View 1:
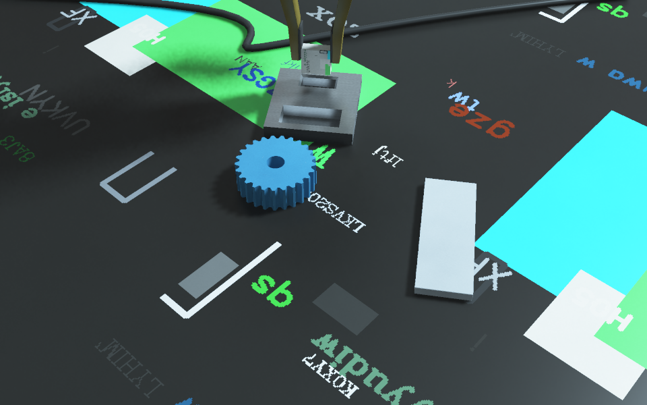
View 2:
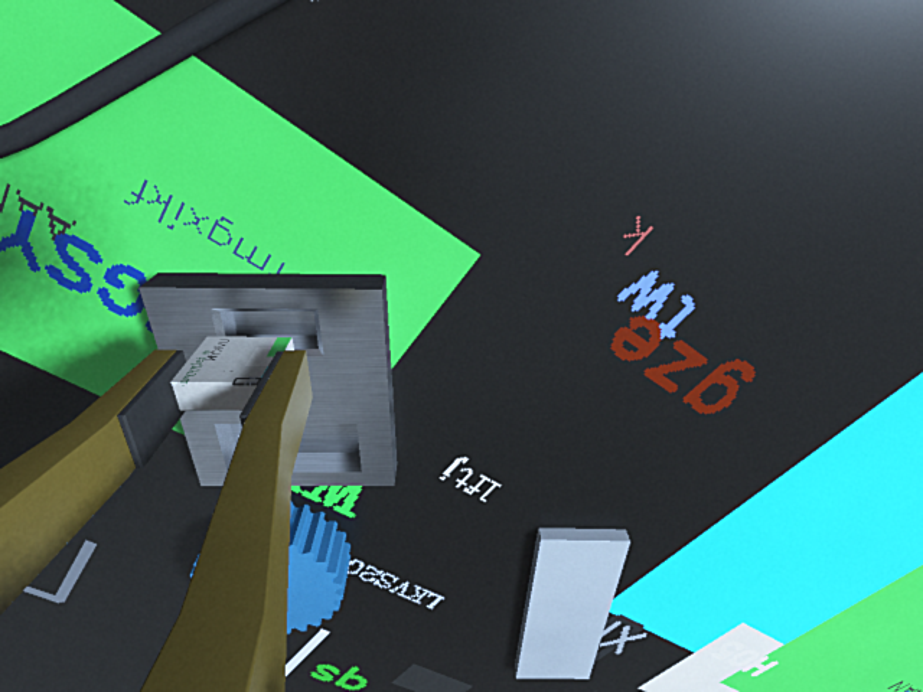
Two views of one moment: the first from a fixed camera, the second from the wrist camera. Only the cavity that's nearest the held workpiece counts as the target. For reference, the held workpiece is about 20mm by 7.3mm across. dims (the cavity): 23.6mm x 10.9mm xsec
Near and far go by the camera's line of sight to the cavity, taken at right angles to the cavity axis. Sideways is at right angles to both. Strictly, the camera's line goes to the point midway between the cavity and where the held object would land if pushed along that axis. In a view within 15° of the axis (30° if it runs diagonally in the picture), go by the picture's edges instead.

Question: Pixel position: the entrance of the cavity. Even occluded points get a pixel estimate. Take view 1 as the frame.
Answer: [318, 81]
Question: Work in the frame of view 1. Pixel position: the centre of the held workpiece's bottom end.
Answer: [316, 71]
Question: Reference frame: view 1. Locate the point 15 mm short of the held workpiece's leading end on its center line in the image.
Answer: [316, 53]
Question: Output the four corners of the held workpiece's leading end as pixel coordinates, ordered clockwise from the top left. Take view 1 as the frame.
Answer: [303, 67], [330, 70], [329, 75], [302, 73]
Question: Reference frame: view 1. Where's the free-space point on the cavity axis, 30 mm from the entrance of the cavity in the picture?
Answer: [318, 44]
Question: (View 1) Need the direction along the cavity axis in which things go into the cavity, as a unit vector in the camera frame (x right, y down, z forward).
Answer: [0.00, 0.70, 0.71]
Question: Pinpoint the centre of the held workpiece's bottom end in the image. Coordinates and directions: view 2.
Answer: [253, 349]
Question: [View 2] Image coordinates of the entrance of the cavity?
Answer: [268, 333]
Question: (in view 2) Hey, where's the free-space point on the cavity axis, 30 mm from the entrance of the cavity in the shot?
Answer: [225, 403]
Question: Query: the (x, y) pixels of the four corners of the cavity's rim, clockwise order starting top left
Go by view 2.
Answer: [217, 313], [312, 314], [317, 351], [226, 351]
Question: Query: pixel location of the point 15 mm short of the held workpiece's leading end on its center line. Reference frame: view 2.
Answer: [231, 384]
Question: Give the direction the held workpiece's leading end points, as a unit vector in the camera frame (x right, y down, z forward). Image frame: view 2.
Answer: [-0.02, -0.50, 0.86]
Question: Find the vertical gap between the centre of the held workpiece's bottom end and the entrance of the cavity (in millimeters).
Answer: 8.1
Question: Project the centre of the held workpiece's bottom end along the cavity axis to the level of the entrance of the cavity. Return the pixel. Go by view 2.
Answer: [263, 333]
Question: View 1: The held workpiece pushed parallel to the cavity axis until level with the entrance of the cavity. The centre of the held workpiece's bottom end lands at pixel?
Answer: [316, 81]
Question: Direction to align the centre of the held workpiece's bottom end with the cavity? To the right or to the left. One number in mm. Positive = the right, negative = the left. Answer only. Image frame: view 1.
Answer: 1.3
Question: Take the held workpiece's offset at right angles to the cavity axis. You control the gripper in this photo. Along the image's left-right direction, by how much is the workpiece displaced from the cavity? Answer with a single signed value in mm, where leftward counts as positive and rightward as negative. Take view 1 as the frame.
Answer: +1.3 mm
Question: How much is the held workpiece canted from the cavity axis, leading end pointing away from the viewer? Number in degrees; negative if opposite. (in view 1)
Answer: 0
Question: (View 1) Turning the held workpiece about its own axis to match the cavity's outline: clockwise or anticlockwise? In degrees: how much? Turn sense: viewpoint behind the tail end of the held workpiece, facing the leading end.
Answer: 0°
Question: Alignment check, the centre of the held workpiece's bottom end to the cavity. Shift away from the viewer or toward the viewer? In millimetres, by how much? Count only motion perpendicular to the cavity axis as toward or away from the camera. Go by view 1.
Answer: 0.2 mm toward
